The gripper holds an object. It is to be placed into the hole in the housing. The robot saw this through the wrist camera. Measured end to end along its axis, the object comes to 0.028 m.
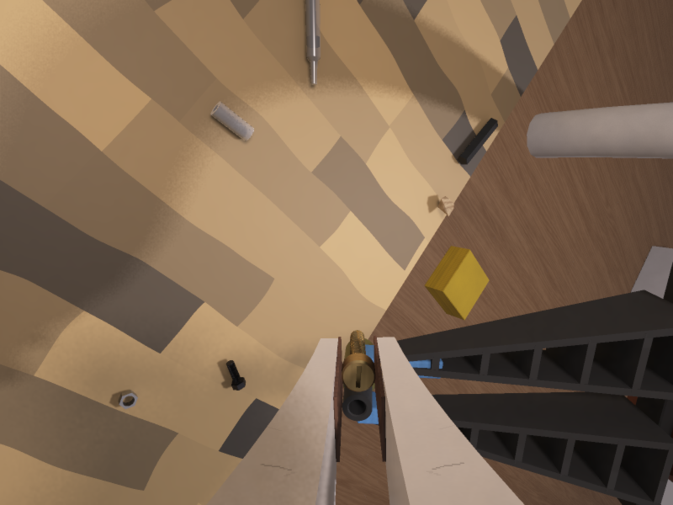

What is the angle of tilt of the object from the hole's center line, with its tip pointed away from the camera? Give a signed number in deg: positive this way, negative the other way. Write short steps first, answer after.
Tip at (357, 336)
20 mm back along its center line: (358, 363)
If it were straight, that would be at (355, 367)
The difference has a component of 3.4 px toward the camera
At about 3.05 px/mm, that's 3.4 / 3.05 = 1.1 mm
Its tail end leans asin(1.1 / 20) = 3° that way, so its tip points away from the camera
Answer: 3
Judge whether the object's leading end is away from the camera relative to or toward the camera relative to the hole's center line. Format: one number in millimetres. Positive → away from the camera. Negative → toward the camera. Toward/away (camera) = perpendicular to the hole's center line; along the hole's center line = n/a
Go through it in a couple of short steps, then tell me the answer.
Tip at (357, 336), hole at (357, 408)
Gap along the axis ≈ 1.9 mm
Pushed straight in, it lands at (357, 333)
Its miss has a component of 73.8 px toward the camera
Scale that way ≈ 2.52 px/mm
Offset = 73.8 / 2.52 = 29.3 mm
Answer: -29.3
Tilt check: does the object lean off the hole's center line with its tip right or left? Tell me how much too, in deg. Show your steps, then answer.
Tip at (357, 336)
20 mm back along its center line: (358, 363)
If it were straight, that would be at (355, 367)
The difference has a component of 2.9 px right
At about 3.41 px/mm, that's 2.9 / 3.41 = 0.9 mm
Its tail end leans asin(0.9 / 20) = 3° that way, so its tip points left
Answer: left, 3°
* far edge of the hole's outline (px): (356, 415)
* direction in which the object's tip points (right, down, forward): [0.04, -0.20, 0.98]
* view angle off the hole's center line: 35°
